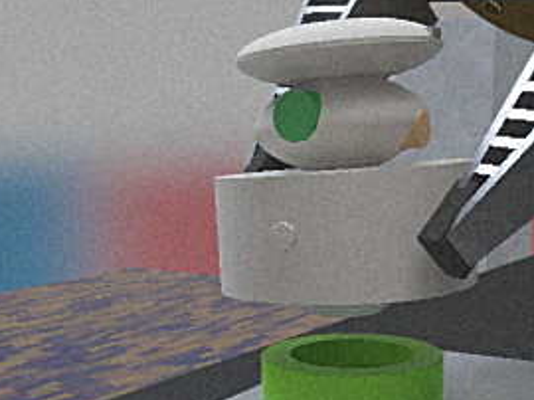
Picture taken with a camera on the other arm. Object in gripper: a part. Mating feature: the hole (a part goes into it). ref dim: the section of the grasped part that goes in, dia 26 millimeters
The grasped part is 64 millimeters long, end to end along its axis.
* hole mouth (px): [351, 352]
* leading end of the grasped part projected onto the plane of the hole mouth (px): [347, 354]
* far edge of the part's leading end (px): [347, 305]
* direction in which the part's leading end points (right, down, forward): [0.07, 0.98, 0.20]
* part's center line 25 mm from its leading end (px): [343, 204]
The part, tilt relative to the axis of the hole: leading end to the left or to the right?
right
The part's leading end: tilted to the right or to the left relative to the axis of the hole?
right
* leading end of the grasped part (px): [347, 311]
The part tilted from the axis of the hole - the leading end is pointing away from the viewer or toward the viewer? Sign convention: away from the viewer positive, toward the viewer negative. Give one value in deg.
-1
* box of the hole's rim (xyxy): [290, 338, 414, 368]
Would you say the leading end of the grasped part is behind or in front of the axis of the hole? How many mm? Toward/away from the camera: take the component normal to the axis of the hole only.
2 mm in front
